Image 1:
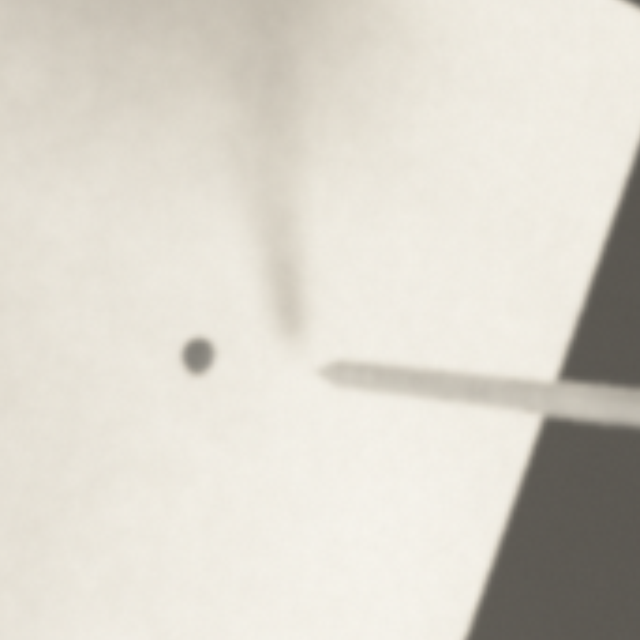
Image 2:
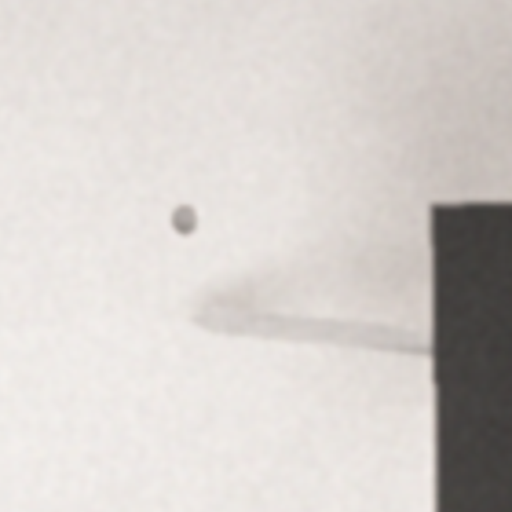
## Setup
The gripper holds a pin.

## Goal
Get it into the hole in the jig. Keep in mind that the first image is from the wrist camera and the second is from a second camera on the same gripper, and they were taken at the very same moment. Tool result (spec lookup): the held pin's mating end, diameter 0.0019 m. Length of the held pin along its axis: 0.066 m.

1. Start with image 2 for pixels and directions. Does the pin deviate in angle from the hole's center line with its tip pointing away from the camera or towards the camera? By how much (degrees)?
Towards, 4°
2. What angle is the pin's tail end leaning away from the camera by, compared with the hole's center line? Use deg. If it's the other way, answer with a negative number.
+4
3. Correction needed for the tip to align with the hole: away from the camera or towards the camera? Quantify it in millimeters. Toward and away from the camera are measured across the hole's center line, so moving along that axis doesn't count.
Away, 0.2 mm
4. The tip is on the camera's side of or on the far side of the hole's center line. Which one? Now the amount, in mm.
Camera's side, 0.2 mm
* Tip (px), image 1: (315, 371)
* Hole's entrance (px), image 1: (199, 355)
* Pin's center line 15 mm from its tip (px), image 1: (474, 389)
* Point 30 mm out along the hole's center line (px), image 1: (529, 439)
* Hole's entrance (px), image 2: (185, 219)
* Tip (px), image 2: (188, 318)
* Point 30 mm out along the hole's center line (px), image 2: (449, 228)
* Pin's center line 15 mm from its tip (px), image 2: (324, 332)
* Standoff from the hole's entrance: 1.7 mm
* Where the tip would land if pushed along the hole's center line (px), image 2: (176, 316)
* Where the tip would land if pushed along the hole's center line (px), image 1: (298, 366)
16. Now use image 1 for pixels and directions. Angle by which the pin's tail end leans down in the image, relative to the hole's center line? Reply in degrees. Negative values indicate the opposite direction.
-4
